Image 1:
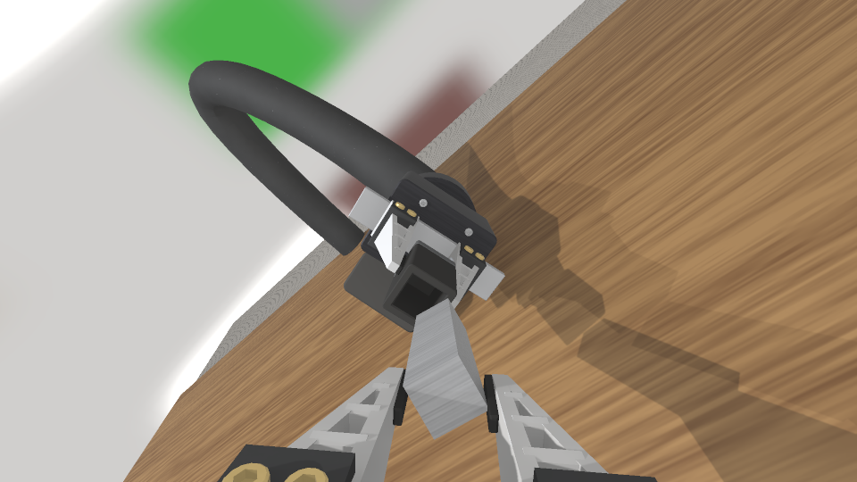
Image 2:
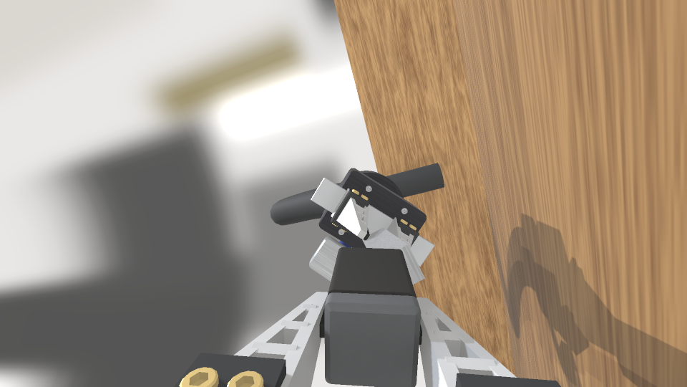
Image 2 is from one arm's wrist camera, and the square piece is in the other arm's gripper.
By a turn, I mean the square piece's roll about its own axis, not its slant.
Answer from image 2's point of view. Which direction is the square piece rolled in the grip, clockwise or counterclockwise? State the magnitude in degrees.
31.9° clockwise

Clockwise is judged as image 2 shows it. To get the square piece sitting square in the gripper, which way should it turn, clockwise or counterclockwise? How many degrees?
31.9° counterclockwise

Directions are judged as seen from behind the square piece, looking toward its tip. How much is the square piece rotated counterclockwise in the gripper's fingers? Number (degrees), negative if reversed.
31.9
